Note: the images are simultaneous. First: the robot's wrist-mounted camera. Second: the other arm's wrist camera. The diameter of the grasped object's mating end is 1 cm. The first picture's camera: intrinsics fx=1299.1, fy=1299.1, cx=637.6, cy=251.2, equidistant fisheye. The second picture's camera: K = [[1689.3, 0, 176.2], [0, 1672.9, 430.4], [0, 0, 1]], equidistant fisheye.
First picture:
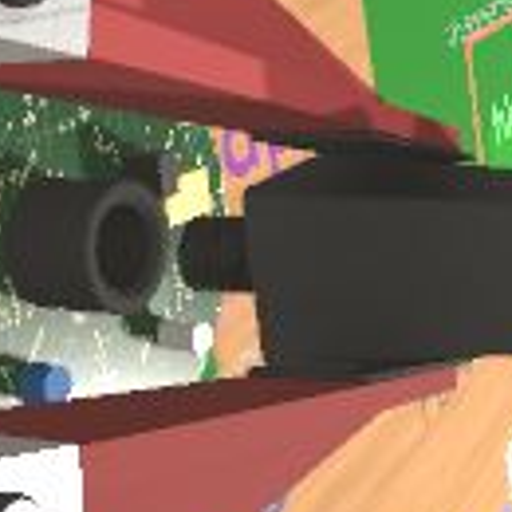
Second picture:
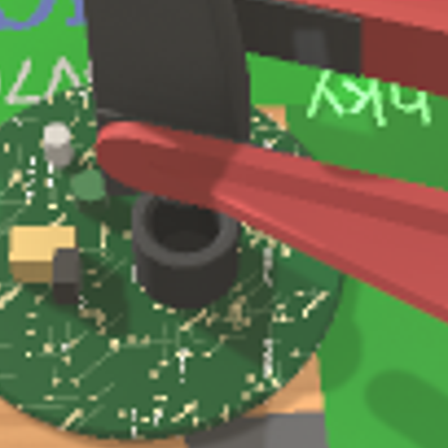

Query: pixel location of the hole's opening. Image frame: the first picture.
(129,247)
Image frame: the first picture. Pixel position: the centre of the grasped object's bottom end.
(196,253)
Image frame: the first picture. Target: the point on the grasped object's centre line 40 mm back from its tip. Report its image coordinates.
(493,259)
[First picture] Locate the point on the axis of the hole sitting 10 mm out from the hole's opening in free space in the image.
(188,250)
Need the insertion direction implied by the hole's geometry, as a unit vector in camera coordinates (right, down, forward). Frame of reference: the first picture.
[-0.95, -0.04, 0.30]
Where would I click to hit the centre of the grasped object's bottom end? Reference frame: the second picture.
(186,181)
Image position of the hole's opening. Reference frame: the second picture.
(185,219)
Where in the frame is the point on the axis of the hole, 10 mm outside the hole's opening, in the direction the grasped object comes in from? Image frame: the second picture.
(185,187)
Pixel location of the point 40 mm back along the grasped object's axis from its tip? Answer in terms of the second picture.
(161,30)
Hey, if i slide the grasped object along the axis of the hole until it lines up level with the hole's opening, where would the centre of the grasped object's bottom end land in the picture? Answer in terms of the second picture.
(186,217)
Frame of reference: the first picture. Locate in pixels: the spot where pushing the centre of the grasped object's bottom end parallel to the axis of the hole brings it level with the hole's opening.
(129,249)
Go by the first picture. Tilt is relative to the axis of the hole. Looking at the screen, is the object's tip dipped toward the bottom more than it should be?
Yes
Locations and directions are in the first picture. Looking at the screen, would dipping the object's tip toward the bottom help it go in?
No
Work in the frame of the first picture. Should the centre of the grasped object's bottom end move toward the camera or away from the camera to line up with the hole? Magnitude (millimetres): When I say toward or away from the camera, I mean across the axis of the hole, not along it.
0.0 mm
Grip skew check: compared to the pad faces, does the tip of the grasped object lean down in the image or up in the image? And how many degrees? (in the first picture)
0 degrees
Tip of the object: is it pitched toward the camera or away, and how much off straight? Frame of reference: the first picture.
Toward, 4°
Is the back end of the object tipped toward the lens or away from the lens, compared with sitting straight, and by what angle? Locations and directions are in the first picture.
Away from the lens, 4°
